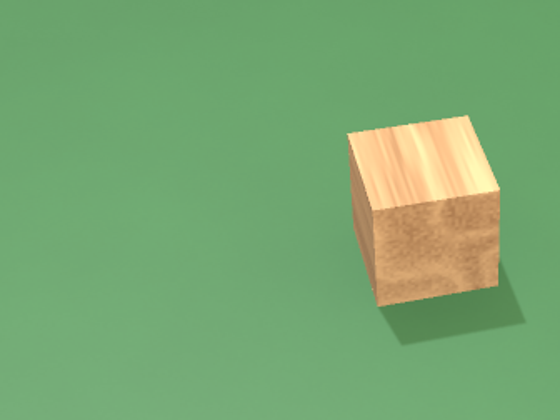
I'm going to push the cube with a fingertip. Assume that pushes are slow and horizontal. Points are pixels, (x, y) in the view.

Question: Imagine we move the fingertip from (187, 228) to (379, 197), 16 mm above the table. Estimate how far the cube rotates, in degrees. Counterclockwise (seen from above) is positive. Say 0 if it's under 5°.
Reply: 0
